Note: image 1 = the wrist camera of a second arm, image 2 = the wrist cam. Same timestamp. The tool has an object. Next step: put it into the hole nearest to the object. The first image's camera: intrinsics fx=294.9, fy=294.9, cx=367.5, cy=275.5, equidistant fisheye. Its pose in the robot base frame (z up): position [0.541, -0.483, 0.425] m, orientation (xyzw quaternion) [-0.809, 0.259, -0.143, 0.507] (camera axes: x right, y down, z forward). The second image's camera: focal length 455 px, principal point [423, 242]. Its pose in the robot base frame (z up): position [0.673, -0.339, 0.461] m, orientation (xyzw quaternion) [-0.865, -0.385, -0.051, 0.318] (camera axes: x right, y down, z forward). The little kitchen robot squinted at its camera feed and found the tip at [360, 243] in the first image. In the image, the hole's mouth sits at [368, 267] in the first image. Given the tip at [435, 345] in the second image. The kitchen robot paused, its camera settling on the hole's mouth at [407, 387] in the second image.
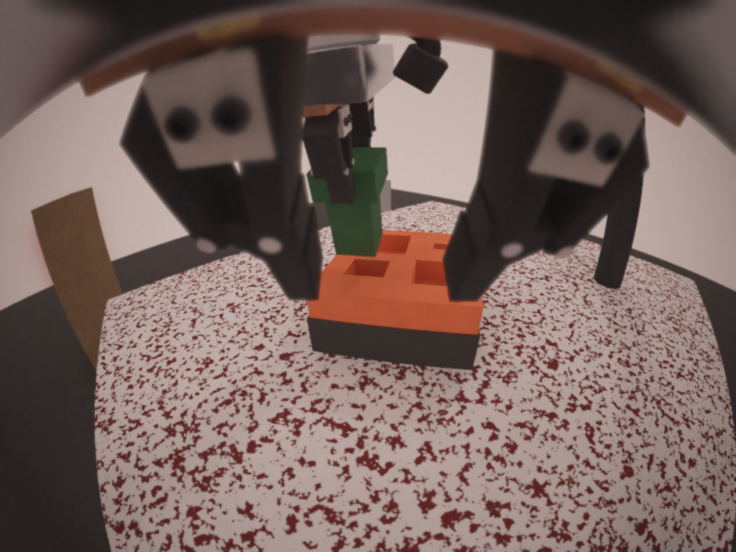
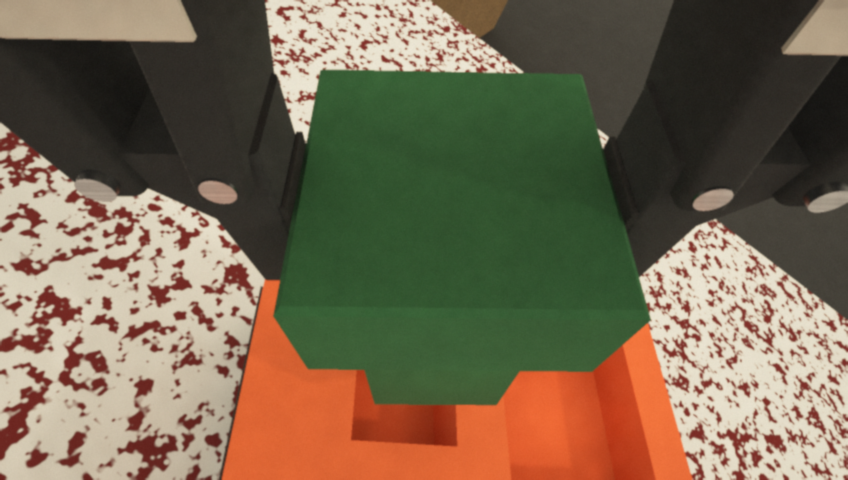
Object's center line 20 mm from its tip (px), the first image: [357, 225]
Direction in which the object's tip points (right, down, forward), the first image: [0.09, 0.71, 0.70]
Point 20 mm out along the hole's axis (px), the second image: [426, 370]
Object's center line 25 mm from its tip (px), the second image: [439, 314]
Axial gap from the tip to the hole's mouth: 23.1 mm
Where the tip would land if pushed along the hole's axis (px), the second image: [411, 367]
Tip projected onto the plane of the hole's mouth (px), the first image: [361, 266]

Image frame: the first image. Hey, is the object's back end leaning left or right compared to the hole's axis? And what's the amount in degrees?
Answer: 4° left

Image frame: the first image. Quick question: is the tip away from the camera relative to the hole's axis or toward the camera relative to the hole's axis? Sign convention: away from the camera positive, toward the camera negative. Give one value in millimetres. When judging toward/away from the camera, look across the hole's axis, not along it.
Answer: 3.4

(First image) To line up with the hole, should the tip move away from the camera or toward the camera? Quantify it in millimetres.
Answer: 3.4 mm toward

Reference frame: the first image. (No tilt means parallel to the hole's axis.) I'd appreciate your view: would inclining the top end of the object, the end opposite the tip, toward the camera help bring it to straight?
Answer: No

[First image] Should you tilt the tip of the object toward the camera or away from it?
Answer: toward

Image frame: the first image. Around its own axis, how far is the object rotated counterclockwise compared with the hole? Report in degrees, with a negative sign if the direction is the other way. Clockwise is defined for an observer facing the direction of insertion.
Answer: 0

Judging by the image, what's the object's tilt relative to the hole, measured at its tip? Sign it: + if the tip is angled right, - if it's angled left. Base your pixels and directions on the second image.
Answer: 18°

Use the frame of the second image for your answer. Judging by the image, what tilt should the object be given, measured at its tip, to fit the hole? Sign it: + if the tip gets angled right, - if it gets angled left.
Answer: -18°

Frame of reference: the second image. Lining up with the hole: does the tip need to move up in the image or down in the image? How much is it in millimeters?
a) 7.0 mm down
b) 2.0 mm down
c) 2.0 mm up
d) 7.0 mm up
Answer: a
